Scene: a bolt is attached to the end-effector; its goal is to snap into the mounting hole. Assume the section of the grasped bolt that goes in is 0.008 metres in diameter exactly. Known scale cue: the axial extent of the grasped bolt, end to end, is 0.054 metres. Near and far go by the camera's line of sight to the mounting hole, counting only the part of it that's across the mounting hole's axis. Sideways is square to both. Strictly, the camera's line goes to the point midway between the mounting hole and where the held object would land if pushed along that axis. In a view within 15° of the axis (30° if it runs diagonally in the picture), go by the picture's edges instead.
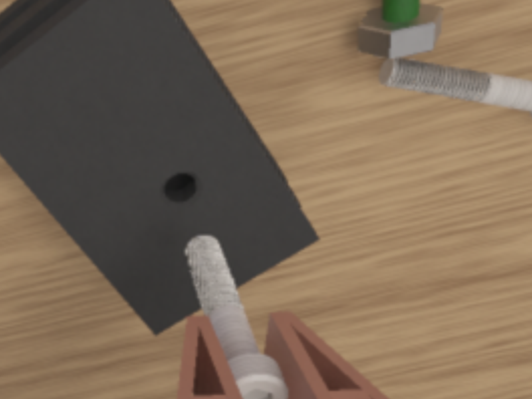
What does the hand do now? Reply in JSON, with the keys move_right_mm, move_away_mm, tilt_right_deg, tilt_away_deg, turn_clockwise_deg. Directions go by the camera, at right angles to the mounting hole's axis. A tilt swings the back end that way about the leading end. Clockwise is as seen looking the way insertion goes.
{"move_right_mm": -0.1, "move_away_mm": 0.1, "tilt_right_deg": 0, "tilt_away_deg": 0, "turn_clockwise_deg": 0}
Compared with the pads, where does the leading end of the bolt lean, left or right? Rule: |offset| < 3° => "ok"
ok
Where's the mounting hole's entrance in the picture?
[181, 190]
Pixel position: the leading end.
[202, 249]
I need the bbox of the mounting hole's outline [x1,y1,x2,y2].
[164, 175, 197, 204]
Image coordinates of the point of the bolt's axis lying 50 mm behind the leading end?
[250, 388]
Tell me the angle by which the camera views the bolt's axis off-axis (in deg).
34°
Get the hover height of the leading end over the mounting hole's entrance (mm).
29.0 mm
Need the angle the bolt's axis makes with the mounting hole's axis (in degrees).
0°
